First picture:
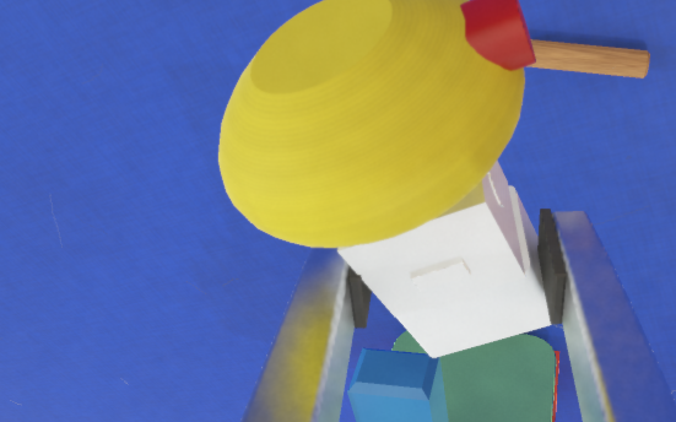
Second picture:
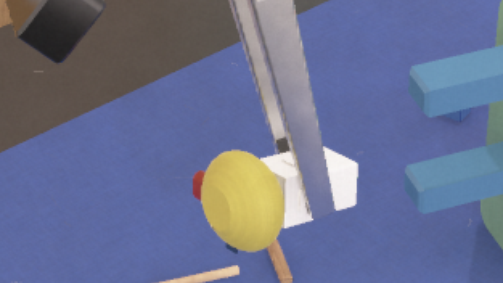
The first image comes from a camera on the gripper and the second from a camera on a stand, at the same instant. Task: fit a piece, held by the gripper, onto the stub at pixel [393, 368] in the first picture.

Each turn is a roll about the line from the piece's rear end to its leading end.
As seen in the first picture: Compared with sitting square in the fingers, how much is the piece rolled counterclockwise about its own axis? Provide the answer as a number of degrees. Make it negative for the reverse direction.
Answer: 4
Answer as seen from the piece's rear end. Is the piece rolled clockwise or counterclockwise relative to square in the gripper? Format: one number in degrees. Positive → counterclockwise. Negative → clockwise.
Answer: 4
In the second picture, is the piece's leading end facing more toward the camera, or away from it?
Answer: Away
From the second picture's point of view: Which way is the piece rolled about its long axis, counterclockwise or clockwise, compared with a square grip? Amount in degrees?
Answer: 4° counterclockwise
